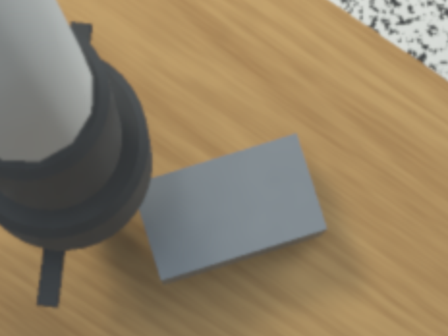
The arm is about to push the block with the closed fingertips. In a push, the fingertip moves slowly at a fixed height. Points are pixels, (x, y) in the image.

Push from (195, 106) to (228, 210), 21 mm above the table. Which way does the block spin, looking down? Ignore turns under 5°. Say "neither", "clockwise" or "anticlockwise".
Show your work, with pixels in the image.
In the image, it goes mostly down.
The center of mass is at (228, 210).
The push's line passes through the center of mass.
Pushing down, through the center of mass, slides it with almost no turn.
Answer: neither
